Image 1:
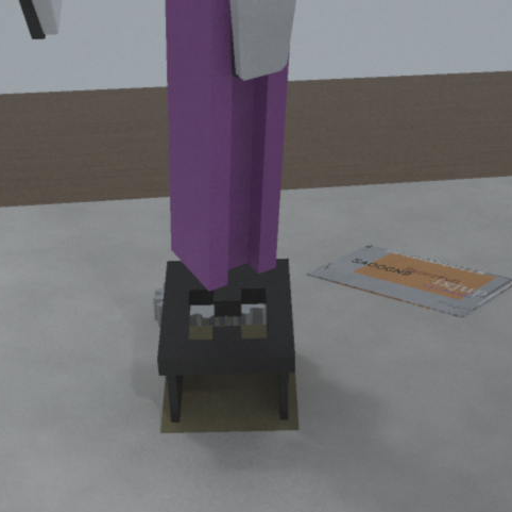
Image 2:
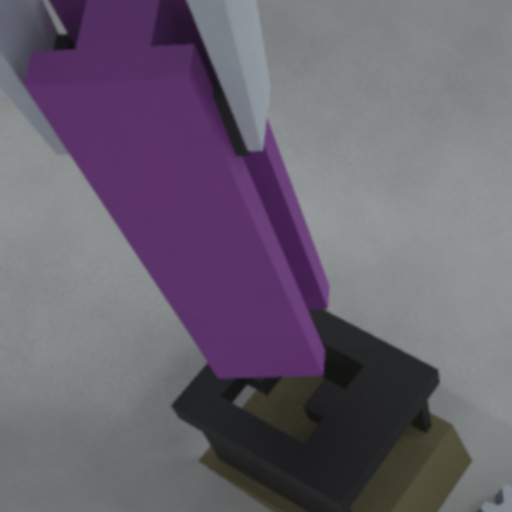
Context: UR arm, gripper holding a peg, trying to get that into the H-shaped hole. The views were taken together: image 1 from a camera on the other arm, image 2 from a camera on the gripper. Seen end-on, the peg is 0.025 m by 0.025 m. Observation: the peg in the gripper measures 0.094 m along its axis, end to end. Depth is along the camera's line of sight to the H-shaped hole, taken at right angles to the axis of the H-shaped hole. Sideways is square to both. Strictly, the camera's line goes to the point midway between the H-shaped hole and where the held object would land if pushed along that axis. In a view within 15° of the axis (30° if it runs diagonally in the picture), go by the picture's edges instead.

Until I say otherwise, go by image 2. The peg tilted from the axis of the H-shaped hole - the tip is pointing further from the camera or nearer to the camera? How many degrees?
1 degree further

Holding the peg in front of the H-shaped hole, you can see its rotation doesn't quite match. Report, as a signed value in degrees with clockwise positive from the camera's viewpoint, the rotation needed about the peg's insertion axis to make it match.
+32 degrees

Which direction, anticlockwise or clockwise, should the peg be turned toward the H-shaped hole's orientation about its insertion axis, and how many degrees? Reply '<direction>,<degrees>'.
clockwise,32

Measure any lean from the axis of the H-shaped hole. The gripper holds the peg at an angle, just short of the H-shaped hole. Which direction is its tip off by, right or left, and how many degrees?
Right, 3 degrees

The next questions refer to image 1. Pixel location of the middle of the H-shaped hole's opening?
[227, 313]

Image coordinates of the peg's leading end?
[223, 258]

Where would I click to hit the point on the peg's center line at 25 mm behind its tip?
[224, 193]

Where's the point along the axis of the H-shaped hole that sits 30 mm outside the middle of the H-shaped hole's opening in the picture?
[223, 241]

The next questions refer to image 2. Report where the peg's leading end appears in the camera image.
[275, 331]

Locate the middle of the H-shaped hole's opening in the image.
[292, 380]

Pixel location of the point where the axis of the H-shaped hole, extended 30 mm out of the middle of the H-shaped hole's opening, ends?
[267, 316]

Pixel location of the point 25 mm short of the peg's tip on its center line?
[245, 272]

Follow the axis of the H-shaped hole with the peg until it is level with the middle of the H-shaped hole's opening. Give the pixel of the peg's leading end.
[293, 379]

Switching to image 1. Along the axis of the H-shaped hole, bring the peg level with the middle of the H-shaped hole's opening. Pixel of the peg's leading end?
[225, 313]
